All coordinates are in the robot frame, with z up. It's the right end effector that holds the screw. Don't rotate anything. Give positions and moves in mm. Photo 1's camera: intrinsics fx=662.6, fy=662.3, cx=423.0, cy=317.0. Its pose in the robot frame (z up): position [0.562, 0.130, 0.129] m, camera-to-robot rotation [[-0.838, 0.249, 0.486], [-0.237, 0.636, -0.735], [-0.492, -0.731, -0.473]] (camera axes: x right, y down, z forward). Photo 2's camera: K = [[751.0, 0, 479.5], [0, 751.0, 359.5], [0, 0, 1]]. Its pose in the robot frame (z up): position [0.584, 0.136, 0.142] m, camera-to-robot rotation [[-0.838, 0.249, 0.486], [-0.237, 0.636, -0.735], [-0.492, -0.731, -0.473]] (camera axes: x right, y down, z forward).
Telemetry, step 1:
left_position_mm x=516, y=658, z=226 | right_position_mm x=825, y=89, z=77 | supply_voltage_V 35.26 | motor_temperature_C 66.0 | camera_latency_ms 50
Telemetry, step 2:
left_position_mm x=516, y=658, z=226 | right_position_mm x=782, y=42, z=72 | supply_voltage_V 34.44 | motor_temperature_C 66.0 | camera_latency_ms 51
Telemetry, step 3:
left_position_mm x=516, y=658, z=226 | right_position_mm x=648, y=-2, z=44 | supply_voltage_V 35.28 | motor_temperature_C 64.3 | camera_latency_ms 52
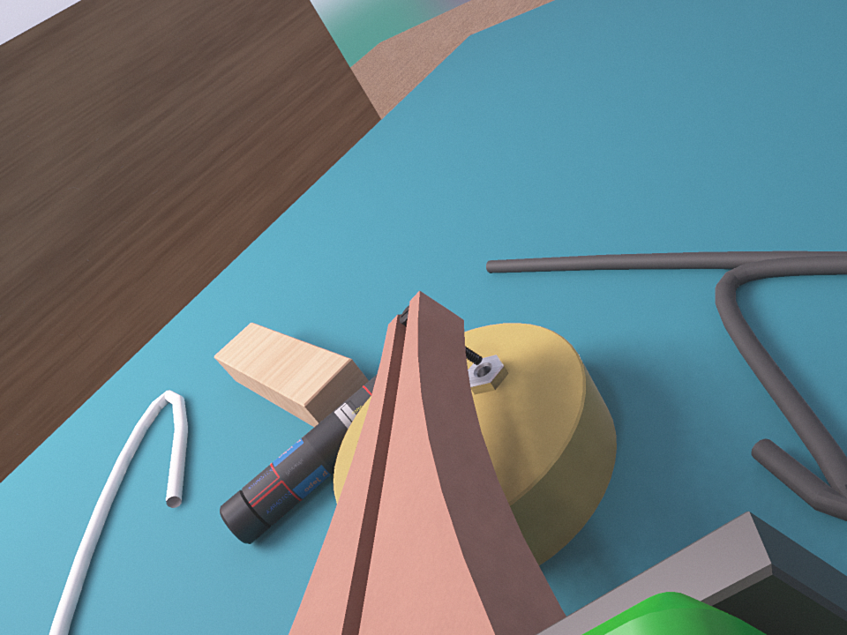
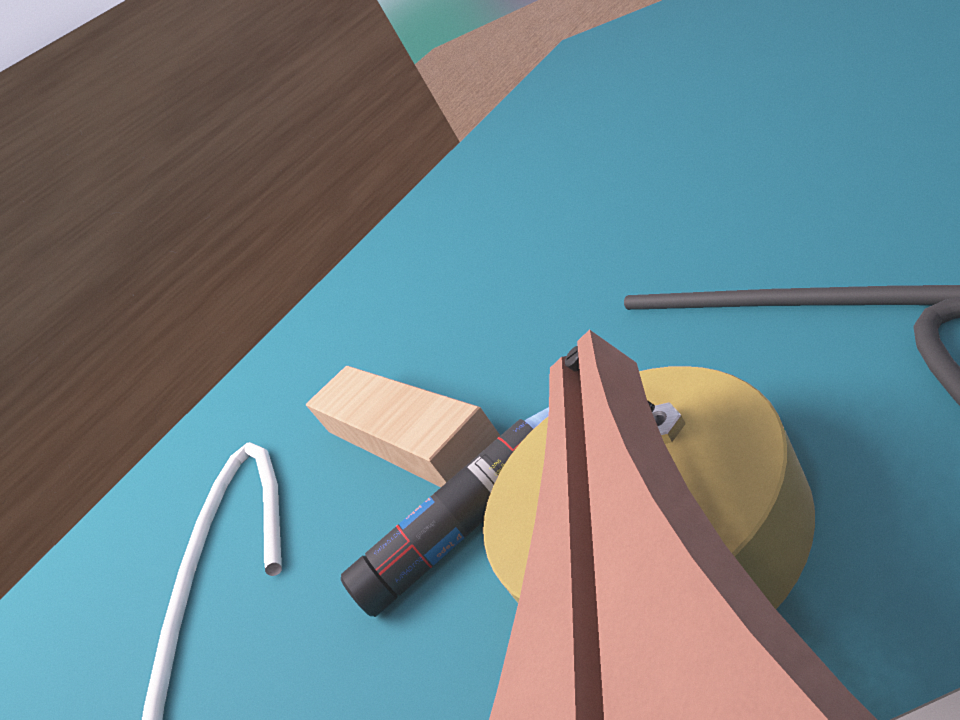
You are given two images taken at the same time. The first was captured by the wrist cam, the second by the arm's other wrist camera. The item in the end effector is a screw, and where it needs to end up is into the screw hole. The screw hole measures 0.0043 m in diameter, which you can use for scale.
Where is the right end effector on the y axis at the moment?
-2

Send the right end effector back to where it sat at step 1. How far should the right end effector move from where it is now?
x=177, y=91, z=33

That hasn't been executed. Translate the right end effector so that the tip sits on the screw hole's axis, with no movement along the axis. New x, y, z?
x=647, y=0, z=44

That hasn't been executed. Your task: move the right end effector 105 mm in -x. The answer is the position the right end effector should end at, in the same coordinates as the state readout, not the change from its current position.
x=543, y=-2, z=44

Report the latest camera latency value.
52 ms
